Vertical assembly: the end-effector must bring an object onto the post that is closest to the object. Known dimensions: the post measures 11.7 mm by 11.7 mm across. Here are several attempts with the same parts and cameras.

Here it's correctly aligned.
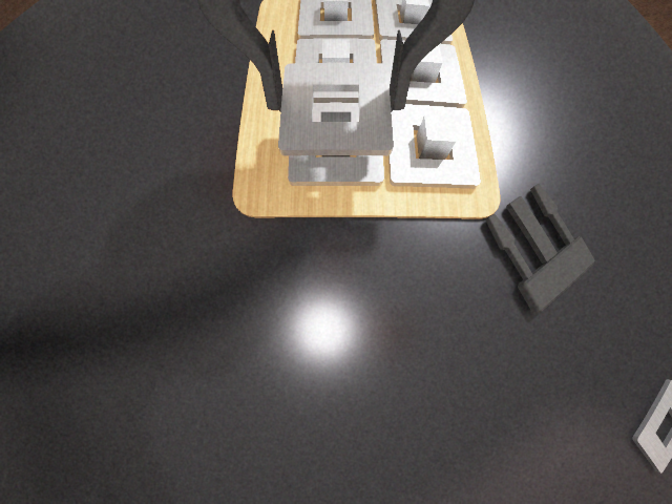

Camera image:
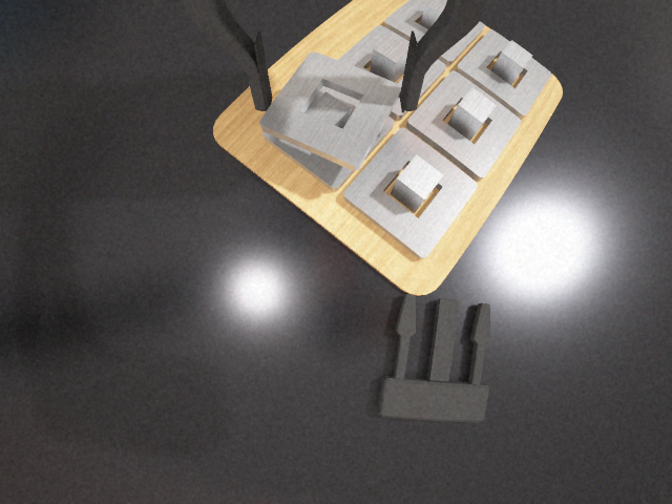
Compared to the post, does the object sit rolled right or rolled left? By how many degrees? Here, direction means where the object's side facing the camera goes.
Right, 12°

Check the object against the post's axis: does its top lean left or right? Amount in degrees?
0°

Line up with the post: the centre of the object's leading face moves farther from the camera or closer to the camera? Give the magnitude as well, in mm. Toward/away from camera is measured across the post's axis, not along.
Farther, 0.5 mm

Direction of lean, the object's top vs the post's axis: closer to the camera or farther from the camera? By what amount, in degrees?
Farther, 2°

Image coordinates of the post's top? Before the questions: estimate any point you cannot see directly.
[328, 110]

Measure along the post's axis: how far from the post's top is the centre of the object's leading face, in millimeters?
1.0 mm

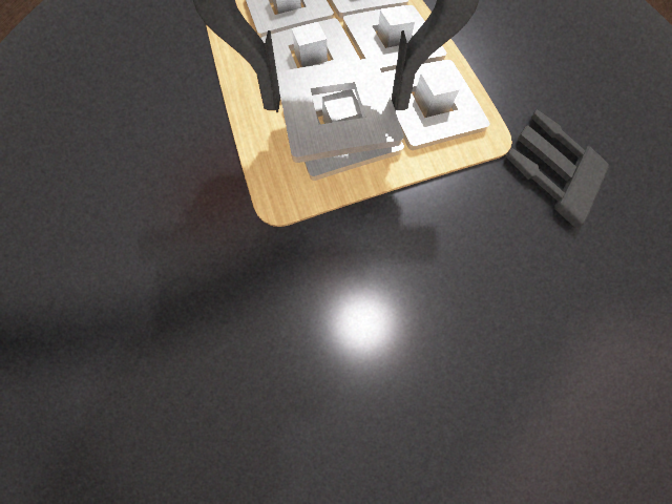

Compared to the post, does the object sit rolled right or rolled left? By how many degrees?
Left, 7°

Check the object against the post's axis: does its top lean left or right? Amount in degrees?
Right, 2°

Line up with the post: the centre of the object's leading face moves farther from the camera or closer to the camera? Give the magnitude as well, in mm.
Farther, 3.1 mm

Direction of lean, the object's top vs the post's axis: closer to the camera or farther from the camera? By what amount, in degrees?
Farther, 1°

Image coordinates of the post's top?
[342, 104]

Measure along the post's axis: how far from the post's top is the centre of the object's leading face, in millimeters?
1.1 mm

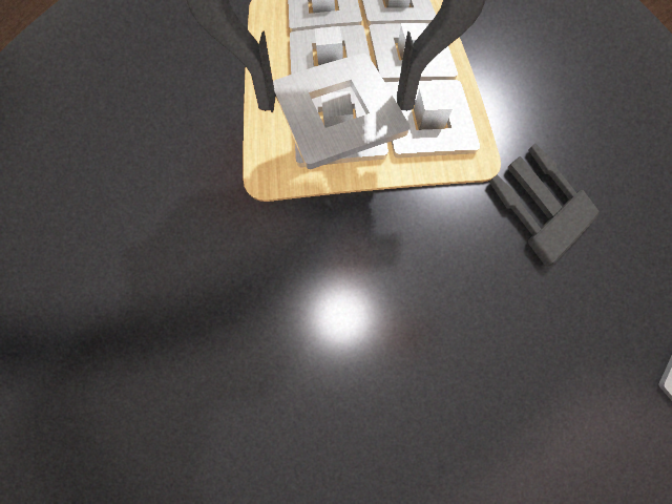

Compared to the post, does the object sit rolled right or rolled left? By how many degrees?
Right, 17°

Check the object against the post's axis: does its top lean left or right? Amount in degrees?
Right, 2°

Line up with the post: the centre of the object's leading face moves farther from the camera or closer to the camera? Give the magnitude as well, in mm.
Farther, 11.0 mm

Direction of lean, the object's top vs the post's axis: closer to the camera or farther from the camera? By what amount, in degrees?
0°

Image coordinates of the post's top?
[336, 103]

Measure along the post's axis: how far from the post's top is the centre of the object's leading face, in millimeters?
11.8 mm

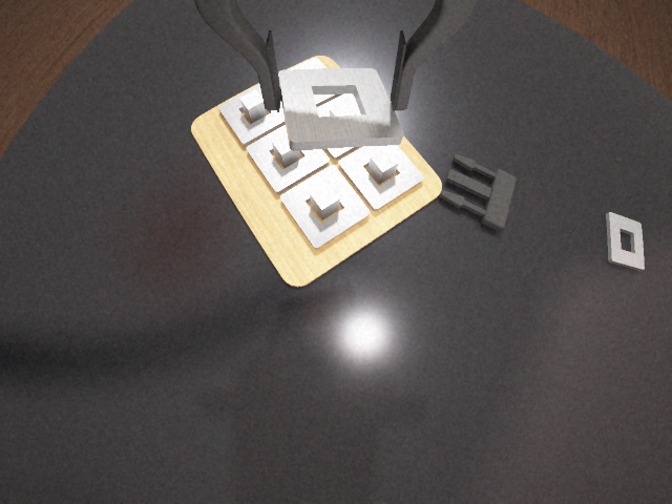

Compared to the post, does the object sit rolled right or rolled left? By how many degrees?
Left, 24°

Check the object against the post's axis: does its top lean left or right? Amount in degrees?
Right, 6°

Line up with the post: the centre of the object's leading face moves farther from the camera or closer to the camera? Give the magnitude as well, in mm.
Closer, 1.4 mm

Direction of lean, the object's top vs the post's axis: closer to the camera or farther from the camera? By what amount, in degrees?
Farther, 10°

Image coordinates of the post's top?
[324, 195]

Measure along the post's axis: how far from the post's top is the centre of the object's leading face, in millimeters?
73.8 mm

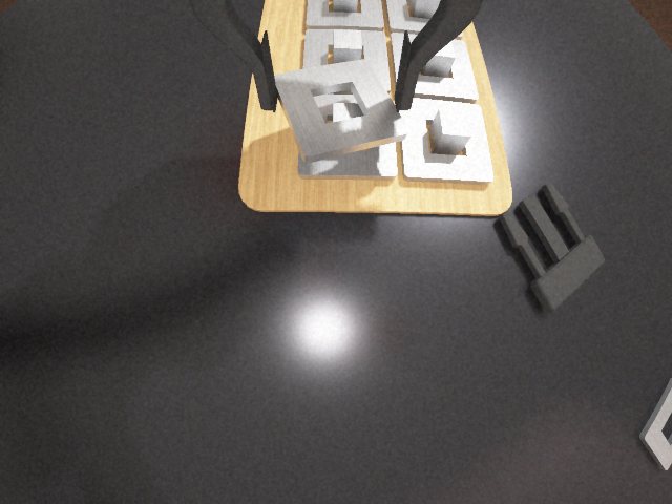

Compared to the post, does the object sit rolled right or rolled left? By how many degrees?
Right, 21°

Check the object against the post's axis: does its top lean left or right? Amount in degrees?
Right, 5°

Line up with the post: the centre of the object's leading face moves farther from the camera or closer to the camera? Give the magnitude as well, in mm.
Farther, 0.4 mm

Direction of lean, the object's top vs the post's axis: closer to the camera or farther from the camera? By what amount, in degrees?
Farther, 6°

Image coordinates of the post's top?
[349, 115]

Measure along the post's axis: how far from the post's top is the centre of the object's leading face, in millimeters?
4.2 mm

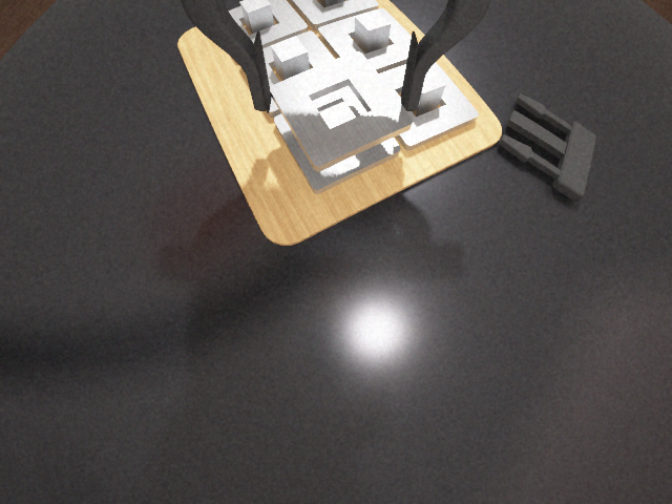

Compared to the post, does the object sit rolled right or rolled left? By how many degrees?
0°

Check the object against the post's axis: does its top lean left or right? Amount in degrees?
0°

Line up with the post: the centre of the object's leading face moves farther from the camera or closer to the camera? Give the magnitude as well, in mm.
Closer, 0.3 mm

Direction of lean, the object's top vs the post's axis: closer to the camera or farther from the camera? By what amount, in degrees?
Closer, 2°

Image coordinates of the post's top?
[335, 114]

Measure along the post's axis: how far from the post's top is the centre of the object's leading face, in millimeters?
2.6 mm
